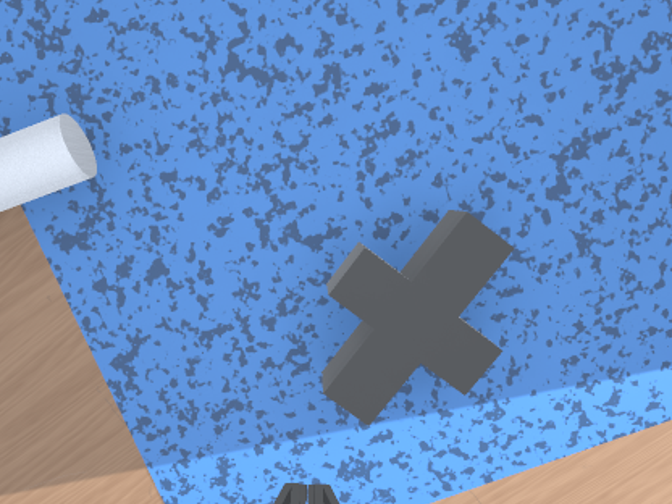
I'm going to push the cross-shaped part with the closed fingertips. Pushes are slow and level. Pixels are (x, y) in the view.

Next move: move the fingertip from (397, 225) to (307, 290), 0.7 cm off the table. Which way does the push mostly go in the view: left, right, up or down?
left

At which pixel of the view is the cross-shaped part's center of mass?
(409, 315)

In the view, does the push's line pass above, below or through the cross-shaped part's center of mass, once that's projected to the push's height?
Above it

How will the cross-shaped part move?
It slides, and turns counterclockwise by about 40° (seen from above).
